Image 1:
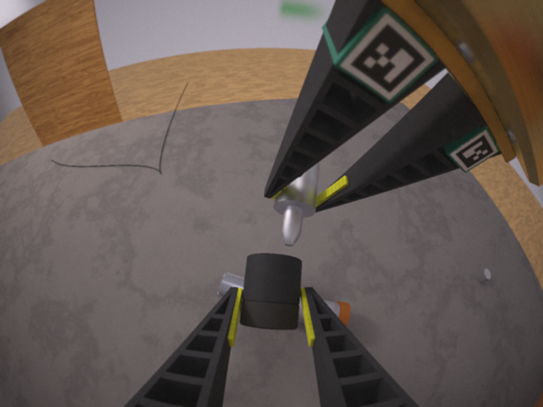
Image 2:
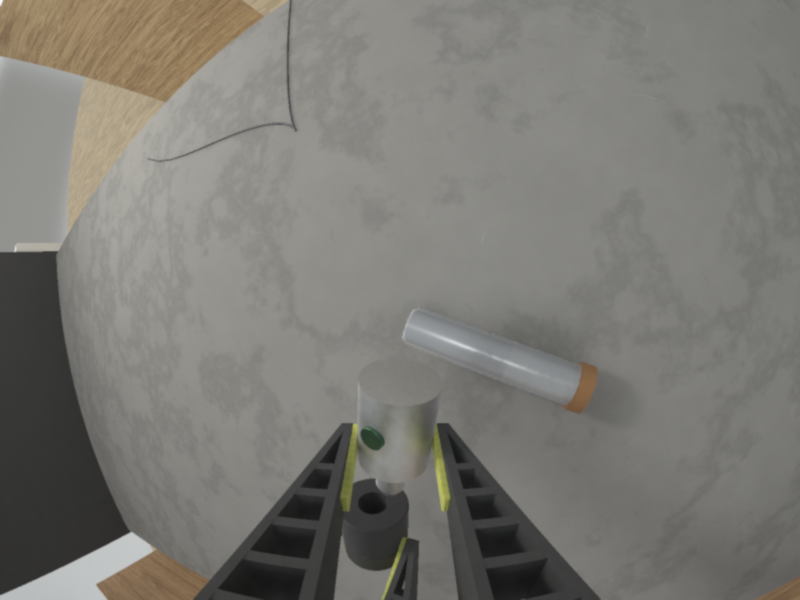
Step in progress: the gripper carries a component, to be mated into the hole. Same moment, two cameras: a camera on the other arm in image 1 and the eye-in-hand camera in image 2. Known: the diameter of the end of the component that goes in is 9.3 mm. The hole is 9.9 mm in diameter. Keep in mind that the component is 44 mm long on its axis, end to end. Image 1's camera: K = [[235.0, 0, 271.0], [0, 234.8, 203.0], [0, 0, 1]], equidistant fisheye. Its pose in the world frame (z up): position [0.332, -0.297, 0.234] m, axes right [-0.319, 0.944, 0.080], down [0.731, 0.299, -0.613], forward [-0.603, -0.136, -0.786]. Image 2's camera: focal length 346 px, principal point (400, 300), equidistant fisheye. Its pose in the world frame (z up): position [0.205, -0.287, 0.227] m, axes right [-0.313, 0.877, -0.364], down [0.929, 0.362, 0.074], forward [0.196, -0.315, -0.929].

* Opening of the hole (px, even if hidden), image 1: (274, 259)
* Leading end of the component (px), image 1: (288, 245)
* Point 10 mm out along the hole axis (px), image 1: (276, 237)
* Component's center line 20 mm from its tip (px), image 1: (294, 204)
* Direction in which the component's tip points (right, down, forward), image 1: [-0.17, 0.90, -0.41]
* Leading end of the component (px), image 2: (390, 491)
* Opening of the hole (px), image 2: (372, 503)
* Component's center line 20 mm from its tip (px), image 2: (394, 449)
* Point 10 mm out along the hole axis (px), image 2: (371, 483)
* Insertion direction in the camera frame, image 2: [0.00, 0.95, 0.31]
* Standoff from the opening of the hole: 0.74 cm
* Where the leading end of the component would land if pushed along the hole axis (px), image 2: (390, 505)
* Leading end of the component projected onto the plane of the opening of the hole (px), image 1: (287, 261)
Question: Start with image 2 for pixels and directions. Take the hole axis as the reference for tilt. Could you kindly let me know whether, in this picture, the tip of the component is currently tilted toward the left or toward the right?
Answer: The tip is tilted toward the left.
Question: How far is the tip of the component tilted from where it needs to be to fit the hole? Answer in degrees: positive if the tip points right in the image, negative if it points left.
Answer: -4°
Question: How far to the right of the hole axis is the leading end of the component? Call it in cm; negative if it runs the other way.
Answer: 0.58
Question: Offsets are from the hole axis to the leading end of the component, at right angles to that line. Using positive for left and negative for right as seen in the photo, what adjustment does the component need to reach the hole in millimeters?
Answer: +5.8 mm
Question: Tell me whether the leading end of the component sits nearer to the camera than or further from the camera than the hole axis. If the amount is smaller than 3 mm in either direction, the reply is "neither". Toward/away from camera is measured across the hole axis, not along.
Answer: neither
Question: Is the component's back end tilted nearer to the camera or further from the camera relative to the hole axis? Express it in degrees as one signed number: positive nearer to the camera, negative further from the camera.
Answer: 4
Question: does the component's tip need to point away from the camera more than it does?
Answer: no
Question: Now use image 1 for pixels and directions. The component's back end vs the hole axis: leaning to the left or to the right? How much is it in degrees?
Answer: Right, 5 degrees
